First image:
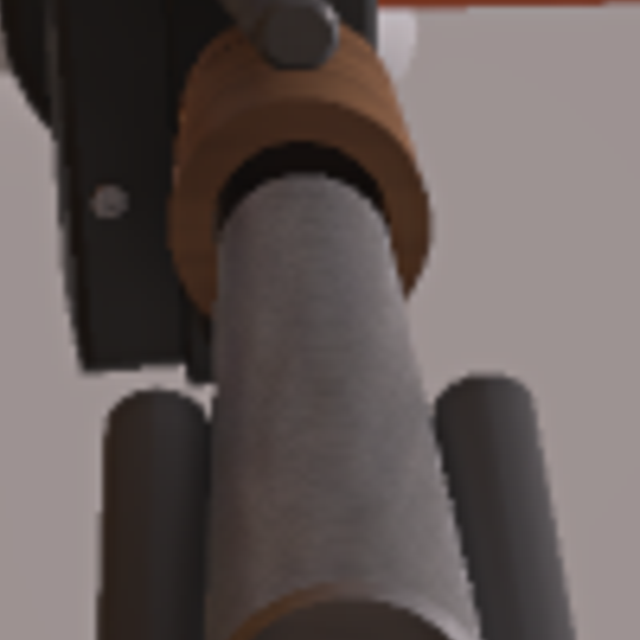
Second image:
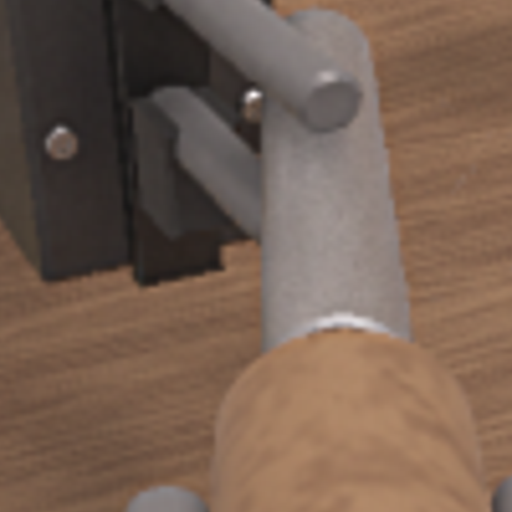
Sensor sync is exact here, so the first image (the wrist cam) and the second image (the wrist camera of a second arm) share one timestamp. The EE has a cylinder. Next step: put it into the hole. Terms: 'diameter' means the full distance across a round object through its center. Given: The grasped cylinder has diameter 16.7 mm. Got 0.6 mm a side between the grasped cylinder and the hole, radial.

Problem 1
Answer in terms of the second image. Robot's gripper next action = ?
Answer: It's lined up and straight, so slide it straight in.
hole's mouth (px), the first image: (300, 227)
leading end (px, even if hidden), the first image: (304, 257)
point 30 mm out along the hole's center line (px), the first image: (309, 317)
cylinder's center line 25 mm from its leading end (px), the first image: (312, 338)
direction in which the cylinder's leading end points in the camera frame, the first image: [-0.07, -0.30, 0.95]
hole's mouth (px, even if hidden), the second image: (345, 443)
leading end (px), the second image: (341, 388)
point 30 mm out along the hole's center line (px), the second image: (335, 302)
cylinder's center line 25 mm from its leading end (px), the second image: (332, 278)
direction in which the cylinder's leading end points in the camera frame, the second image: [0.08, 0.55, -0.83]
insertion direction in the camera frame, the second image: [0.08, 0.55, -0.83]
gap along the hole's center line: 10.8 mm
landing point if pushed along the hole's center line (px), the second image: (345, 442)
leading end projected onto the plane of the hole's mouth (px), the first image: (301, 228)
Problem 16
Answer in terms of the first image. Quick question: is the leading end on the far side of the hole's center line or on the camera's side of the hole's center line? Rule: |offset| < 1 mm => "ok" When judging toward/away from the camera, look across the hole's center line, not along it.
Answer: ok
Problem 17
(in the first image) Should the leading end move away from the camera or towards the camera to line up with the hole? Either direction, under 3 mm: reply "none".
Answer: none
